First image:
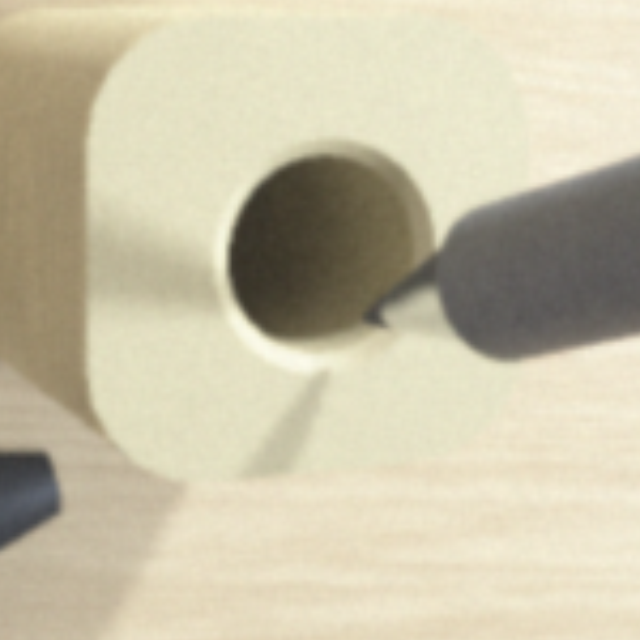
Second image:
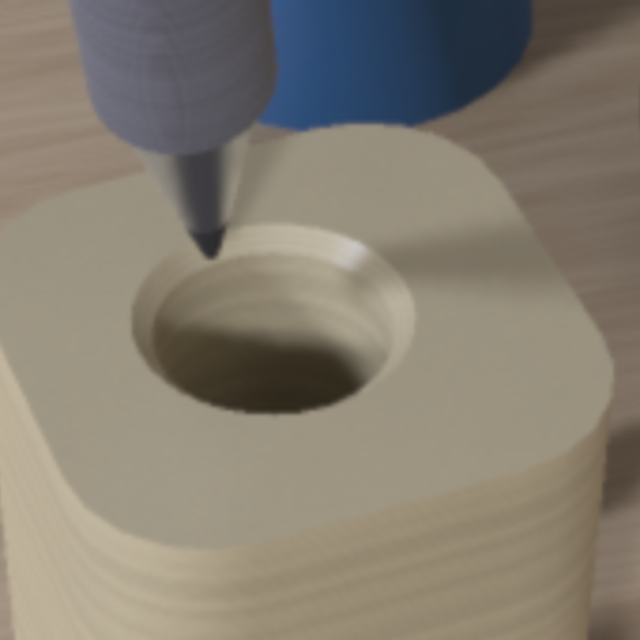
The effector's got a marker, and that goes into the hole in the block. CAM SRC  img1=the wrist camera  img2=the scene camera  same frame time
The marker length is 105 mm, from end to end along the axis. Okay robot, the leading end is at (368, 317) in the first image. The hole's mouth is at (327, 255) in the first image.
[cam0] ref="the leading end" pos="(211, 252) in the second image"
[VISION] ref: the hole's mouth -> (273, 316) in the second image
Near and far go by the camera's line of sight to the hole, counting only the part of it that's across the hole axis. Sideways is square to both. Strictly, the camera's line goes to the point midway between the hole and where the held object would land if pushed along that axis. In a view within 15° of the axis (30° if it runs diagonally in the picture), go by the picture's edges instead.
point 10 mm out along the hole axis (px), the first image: (368, 269)
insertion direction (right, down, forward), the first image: [-0.43, 0.00, 0.90]
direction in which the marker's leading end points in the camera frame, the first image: [-0.56, 0.25, 0.79]
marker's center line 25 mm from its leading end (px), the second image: (177, 42)
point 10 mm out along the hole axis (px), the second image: (271, 208)
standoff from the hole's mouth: 2.8 mm
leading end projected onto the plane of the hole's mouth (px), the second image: (212, 281)
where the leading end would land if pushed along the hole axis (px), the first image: (357, 313)
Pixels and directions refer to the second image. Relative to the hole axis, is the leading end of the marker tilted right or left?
right
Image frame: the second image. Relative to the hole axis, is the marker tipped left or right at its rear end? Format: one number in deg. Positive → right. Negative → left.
-4
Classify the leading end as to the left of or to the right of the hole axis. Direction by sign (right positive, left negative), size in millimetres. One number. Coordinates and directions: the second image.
-4.4
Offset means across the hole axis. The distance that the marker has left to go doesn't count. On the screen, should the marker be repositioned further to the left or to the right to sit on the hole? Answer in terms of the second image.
It should be repositioned further to the right.
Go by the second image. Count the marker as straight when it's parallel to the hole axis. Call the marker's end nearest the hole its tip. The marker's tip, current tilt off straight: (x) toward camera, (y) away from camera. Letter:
y
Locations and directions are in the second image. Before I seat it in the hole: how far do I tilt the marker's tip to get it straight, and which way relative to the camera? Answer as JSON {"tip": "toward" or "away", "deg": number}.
{"tip": "toward", "deg": 17}
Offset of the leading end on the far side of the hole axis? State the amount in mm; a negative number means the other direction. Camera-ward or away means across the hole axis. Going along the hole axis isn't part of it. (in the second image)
4.0
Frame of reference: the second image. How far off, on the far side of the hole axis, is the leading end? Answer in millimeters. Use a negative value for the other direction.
4.0
